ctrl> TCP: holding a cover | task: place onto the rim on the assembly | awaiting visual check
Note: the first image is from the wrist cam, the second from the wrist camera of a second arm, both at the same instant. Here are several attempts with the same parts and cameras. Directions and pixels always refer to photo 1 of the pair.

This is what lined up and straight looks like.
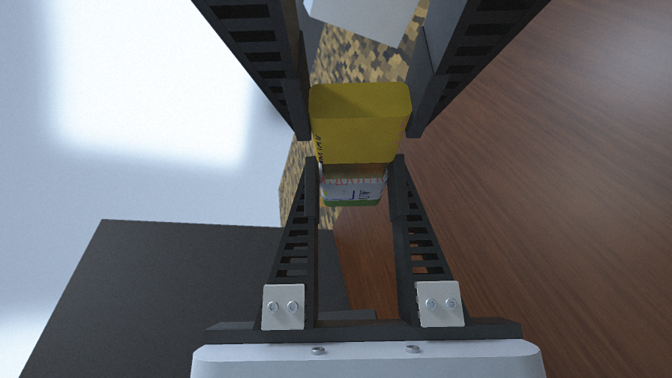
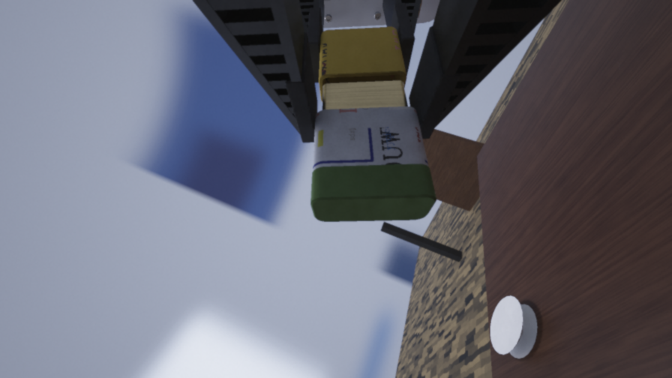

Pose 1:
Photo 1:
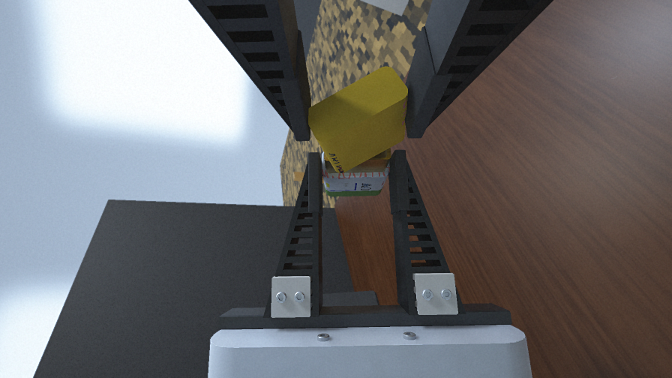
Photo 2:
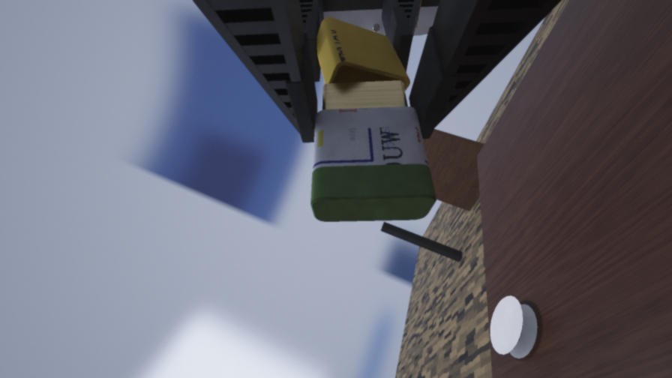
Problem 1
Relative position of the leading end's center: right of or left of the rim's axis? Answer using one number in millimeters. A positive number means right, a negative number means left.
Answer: 3.3
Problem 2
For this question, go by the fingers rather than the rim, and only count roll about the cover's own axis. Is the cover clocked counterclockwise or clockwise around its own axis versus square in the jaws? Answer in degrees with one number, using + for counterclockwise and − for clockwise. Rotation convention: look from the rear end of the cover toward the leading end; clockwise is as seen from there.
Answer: 24.8
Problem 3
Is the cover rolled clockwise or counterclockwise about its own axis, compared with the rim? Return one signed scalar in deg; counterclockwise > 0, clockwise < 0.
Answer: 24.7
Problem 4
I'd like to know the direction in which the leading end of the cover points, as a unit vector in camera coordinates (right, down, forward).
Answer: [0.21, 0.29, 0.93]

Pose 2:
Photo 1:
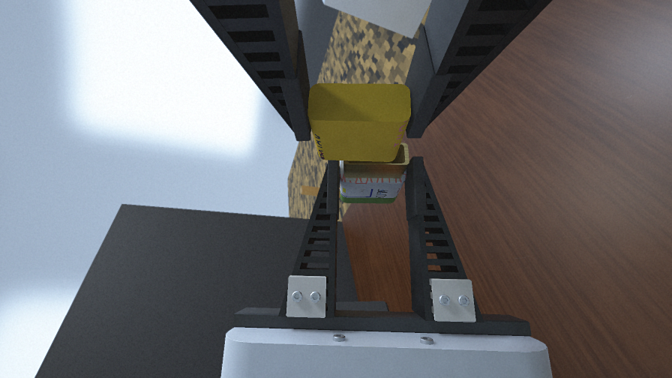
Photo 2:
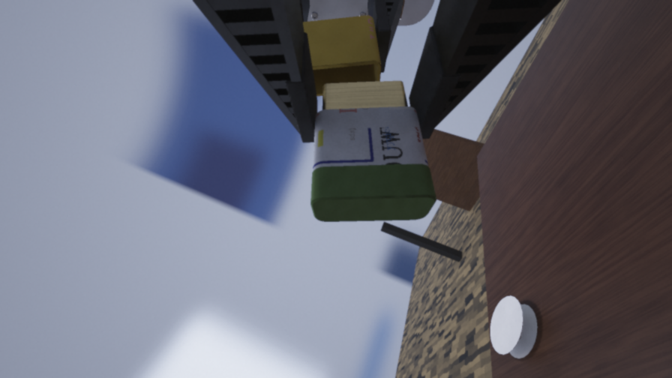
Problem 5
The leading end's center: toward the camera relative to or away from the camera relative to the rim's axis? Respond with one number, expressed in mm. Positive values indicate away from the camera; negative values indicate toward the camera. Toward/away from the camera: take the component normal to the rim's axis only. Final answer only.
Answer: -2.2
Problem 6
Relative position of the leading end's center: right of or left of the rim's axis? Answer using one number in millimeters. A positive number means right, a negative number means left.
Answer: -9.5
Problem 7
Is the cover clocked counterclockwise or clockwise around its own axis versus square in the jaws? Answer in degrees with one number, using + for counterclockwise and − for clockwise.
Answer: -4.6
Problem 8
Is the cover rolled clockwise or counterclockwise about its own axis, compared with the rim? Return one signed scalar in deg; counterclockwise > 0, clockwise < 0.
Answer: -2.3
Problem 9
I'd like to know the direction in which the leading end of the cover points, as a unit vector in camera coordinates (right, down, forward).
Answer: [0.06, 0.33, 0.94]

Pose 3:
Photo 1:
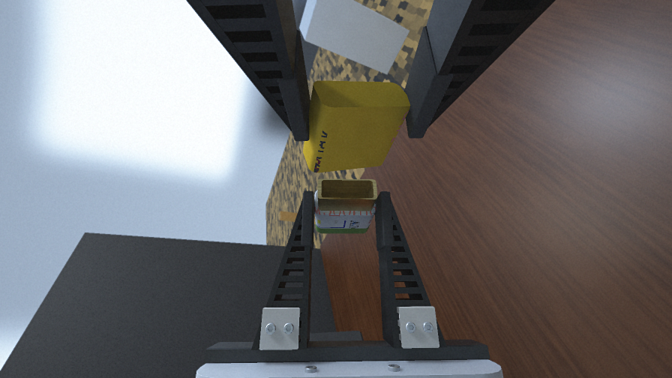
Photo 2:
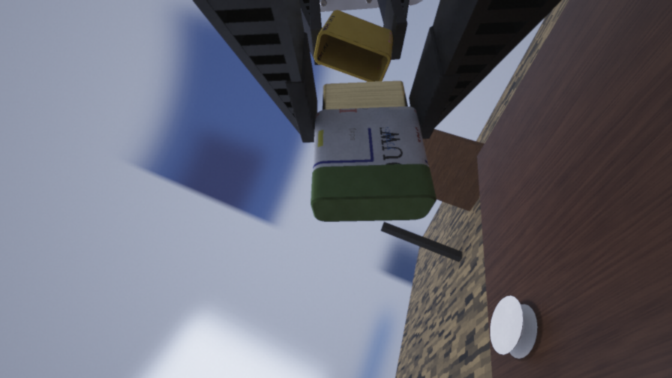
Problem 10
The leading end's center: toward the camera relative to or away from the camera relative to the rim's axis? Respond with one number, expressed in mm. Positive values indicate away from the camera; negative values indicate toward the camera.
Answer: 1.6
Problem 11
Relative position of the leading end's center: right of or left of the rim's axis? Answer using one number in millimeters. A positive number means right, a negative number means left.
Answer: -3.9
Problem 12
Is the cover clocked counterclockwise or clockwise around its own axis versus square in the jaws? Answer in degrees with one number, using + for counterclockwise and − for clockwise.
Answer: 18.2
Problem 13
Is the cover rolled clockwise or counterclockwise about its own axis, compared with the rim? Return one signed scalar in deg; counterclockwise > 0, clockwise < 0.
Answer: 17.1
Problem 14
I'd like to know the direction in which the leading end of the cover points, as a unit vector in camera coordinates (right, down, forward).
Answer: [-0.21, 0.62, 0.76]

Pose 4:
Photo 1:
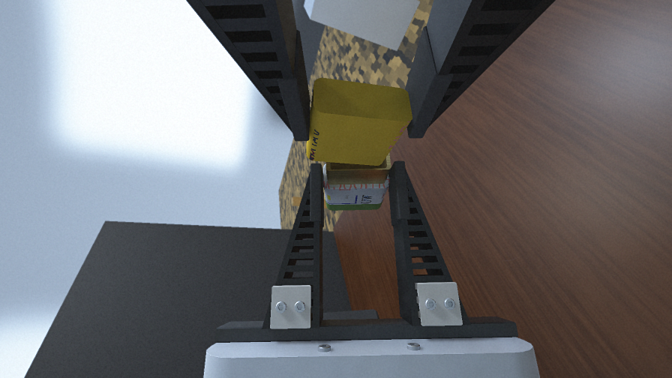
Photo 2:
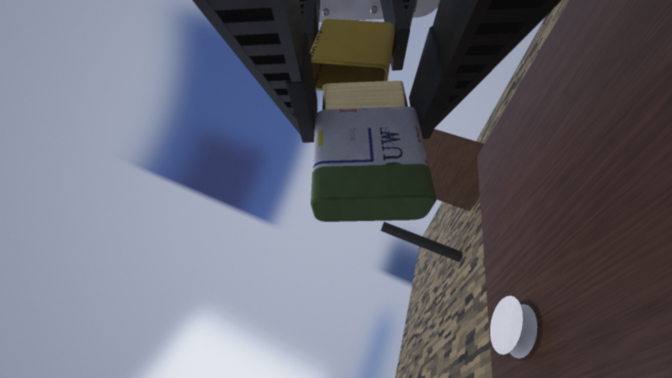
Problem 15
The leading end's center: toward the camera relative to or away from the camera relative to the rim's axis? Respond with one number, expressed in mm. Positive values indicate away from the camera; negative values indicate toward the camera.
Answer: -0.9
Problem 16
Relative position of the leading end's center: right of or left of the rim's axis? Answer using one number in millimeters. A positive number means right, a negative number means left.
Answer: -6.5
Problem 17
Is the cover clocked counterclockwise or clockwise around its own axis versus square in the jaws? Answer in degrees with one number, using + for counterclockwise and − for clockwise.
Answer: 0.0
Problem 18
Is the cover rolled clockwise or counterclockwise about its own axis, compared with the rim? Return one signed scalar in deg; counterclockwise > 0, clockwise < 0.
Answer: 0.0
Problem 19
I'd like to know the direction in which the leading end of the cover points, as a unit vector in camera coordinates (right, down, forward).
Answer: [-0.18, 0.40, 0.90]

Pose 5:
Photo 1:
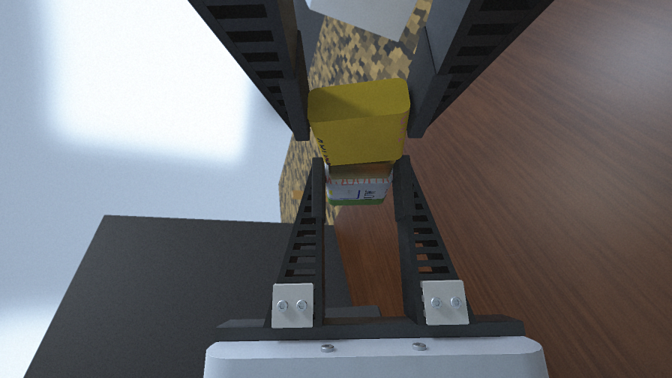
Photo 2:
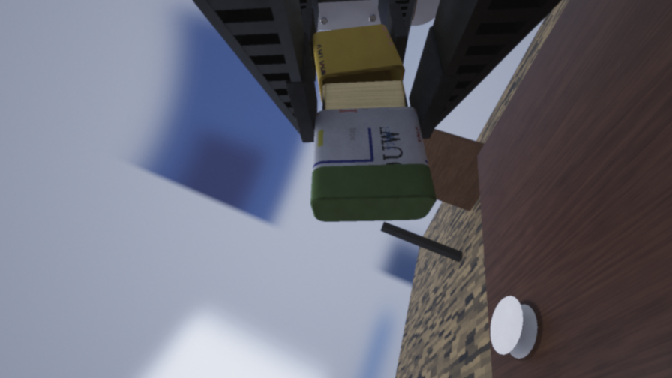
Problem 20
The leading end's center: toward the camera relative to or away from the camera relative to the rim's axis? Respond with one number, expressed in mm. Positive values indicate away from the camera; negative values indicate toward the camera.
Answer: -0.1
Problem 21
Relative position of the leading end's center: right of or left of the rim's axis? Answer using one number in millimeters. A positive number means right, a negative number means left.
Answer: 0.0
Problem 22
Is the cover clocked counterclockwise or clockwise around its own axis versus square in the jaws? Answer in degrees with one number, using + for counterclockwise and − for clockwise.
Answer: -0.1
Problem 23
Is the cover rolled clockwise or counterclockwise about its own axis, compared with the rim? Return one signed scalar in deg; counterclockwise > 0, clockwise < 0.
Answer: 0.0
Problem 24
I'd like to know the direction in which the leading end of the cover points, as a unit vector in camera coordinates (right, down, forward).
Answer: [0.15, 0.39, 0.91]
